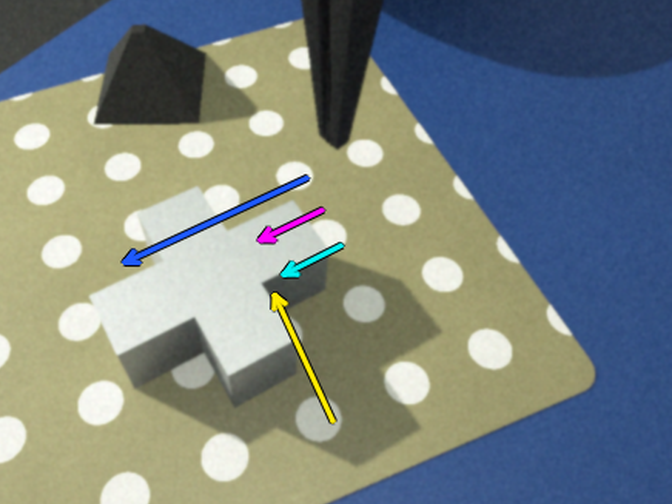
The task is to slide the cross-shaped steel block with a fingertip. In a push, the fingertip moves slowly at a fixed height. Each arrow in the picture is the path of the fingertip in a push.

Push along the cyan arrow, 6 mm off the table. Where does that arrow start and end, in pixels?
From (341, 245) to (284, 274)

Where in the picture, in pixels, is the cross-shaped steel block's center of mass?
(215, 292)

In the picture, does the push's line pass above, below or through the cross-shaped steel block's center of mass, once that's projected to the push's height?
Through it

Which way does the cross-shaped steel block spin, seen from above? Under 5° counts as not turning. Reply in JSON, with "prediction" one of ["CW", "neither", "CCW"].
{"prediction": "neither"}
